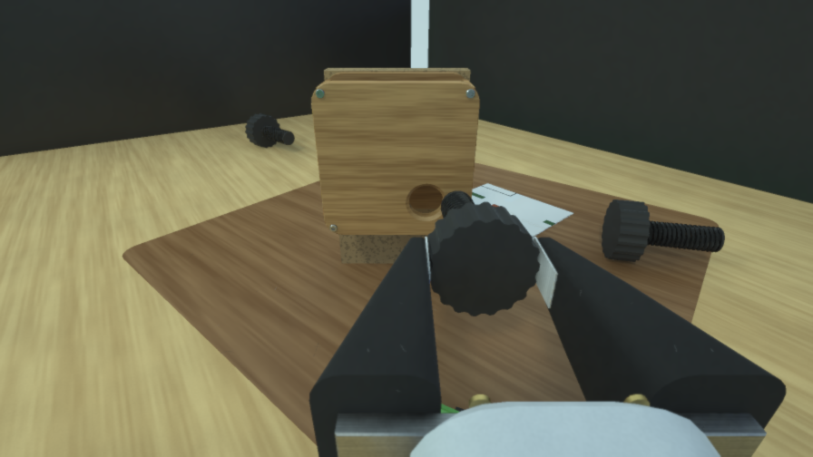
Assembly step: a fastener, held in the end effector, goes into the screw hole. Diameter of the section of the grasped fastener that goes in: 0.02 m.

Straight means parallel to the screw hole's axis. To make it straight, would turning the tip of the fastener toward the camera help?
Yes
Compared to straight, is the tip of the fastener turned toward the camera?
No
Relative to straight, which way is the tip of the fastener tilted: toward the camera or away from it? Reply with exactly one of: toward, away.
away
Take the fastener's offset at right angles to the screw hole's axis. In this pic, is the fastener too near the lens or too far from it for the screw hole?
Too far
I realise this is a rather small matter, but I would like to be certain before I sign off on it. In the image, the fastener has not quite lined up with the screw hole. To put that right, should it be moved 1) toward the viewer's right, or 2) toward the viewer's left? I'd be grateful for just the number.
2
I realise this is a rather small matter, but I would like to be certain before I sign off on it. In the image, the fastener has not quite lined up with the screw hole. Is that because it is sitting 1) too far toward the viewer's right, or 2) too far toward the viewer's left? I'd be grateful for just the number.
1
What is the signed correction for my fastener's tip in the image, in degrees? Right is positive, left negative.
3°
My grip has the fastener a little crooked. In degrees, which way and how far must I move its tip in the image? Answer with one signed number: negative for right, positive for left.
-3°
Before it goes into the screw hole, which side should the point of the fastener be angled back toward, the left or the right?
It should be angled back toward the right.
